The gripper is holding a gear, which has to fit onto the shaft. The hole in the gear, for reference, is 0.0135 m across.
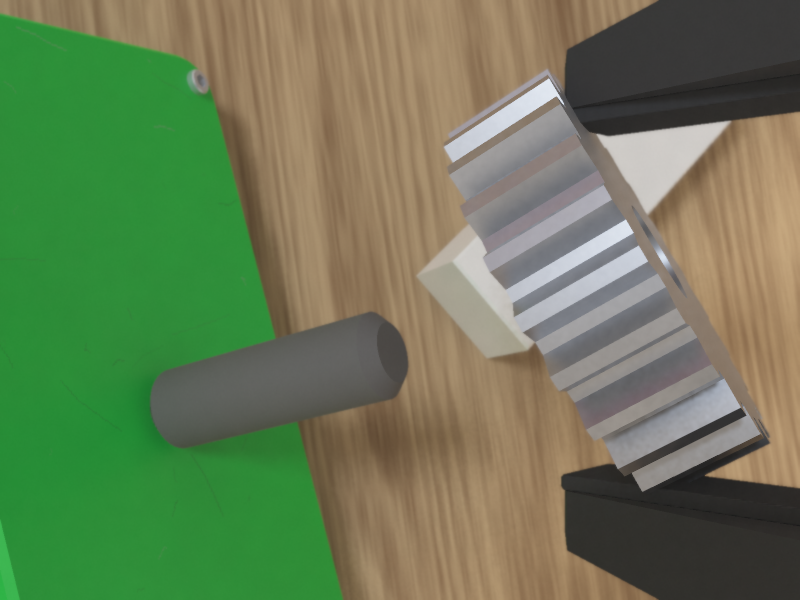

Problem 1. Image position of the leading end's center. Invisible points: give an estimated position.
(558, 308)
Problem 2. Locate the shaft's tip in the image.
(393, 352)
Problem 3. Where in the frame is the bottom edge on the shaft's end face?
(400, 382)
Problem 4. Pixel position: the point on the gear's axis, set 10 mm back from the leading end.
(627, 269)
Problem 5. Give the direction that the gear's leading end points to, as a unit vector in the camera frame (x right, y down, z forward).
[-0.82, 0.49, 0.30]
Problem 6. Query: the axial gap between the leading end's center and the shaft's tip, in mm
24
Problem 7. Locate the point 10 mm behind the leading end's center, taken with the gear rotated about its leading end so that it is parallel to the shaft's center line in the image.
(633, 288)
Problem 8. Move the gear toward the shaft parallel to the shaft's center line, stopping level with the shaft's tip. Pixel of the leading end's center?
(399, 350)
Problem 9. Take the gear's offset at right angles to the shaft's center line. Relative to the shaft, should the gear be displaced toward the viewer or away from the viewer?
Toward the viewer
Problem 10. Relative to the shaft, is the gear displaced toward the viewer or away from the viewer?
Away from the viewer
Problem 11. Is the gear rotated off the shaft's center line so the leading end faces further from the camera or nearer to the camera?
nearer
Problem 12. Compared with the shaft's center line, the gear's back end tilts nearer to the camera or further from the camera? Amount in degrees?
7.3 degrees further
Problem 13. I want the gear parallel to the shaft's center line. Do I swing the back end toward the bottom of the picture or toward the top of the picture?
down
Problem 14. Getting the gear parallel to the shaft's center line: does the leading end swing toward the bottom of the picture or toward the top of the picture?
up
